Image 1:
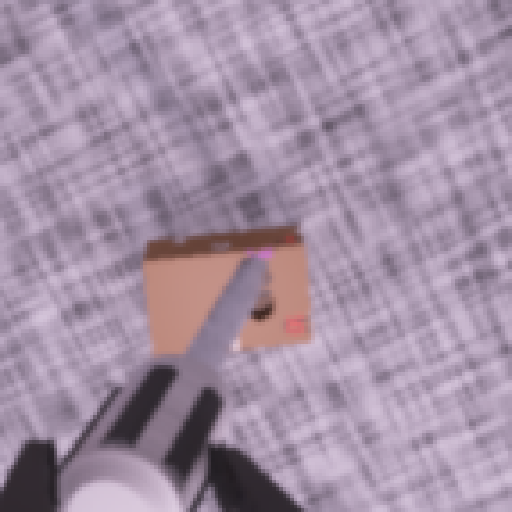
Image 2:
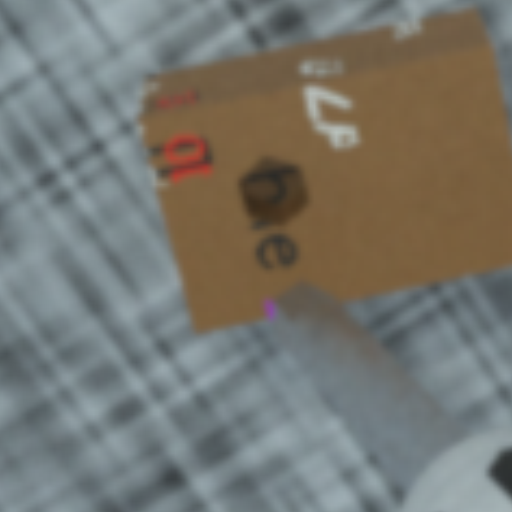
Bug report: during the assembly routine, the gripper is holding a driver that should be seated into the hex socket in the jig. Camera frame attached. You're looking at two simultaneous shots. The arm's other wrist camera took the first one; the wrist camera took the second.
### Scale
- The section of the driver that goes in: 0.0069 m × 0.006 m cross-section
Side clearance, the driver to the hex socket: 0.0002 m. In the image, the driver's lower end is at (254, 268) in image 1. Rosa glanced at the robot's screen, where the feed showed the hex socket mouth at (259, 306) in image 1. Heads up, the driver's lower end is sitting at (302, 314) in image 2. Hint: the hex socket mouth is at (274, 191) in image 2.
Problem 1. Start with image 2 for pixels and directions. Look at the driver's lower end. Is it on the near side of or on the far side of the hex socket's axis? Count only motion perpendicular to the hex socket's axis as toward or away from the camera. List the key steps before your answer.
Image 2: tip at (302, 314), hex socket at (274, 191)
Image 1: tip at (254, 268), hex socket at (259, 306)
Let g be the gap along the axis, d the offset away from image 2's camera, and s the offset to the right in image 2
s ≈ 2.1 mm
In image 2 it looks 11.8 mm out along the axis: 0.25 g + 0.97 d - 0.02 s = 11.8
In image 1 it looks -7.9 mm out along the axis: 0.29 g - 0.94 d - 0.18 s = -7.9
Solving: g = 7.4 mm, d = 10.3 mm
Final answer: Far side
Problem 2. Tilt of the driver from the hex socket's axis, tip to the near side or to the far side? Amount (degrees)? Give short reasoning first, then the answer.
Tip at (302, 314)
50 mm back along its center line: (433, 458)
If it were straight, that would be at (316, 504)
The difference has a component of 35.5 px to the near side
At about 11.71 px/mm, that's 35.5 / 11.71 = 3.0 mm
Its back end leans asin(3.0 / 50) = 3° that way, so its tip points to the far side
Final answer: 3 degrees to the far side
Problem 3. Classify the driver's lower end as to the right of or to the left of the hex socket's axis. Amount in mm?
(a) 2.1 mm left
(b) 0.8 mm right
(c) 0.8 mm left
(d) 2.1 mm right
d
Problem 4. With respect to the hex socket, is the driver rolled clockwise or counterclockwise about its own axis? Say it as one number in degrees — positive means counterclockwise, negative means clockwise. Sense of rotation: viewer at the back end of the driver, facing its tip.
-10
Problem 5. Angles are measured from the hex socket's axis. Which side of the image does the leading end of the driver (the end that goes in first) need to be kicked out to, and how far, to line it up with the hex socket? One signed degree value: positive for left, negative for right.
-11°
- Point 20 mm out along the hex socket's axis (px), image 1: (262, 334)
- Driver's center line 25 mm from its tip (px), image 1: (232, 308)
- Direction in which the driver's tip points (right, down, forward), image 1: [0.30, -0.12, 0.95]
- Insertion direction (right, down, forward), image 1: [0.11, -0.07, 0.99]
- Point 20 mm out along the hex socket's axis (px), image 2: (276, 248)
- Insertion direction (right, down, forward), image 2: [-0.14, -0.43, 0.89]
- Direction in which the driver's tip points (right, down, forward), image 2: [-0.33, -0.36, 0.88]
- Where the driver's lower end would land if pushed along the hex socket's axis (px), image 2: (301, 291)
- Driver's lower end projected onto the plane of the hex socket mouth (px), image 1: (253, 259)
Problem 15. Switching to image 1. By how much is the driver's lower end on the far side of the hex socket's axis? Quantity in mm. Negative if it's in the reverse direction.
-10.5
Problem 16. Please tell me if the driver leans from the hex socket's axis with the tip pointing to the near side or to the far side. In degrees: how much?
1 degree to the near side
